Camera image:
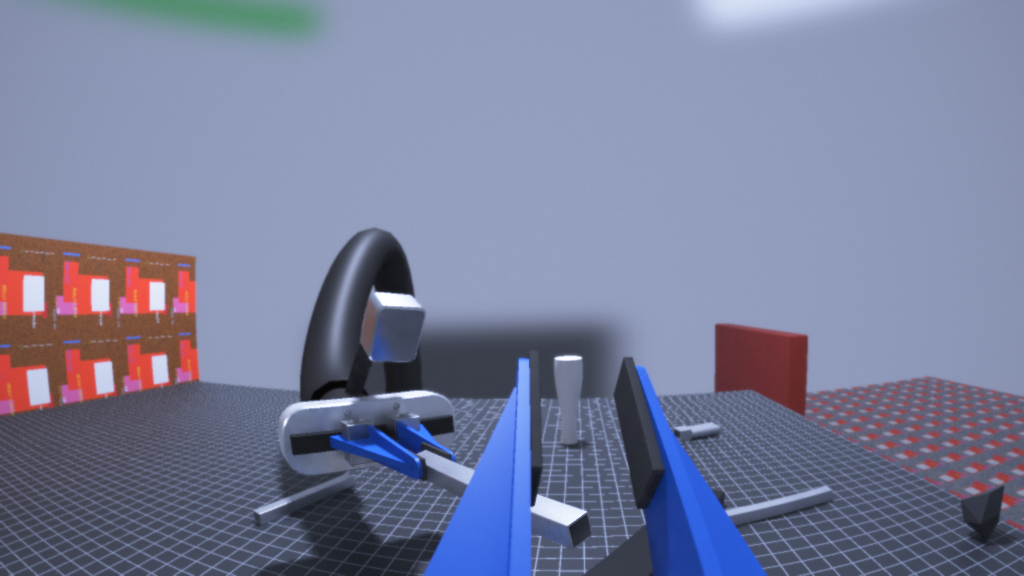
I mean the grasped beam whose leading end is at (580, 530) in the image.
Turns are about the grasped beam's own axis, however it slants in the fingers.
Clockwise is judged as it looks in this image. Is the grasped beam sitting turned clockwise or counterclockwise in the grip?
Counterclockwise
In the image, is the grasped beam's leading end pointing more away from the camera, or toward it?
Toward
